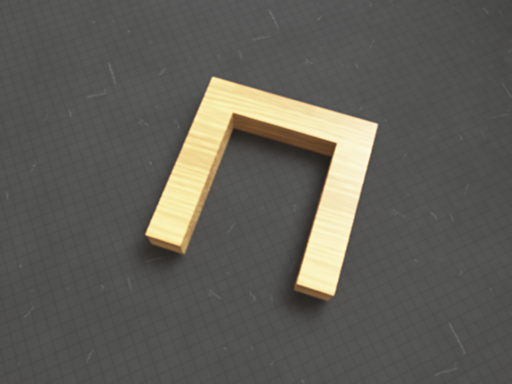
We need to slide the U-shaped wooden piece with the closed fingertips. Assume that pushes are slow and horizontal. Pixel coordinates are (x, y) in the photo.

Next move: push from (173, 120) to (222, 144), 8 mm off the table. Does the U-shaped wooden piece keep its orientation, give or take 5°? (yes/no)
yes
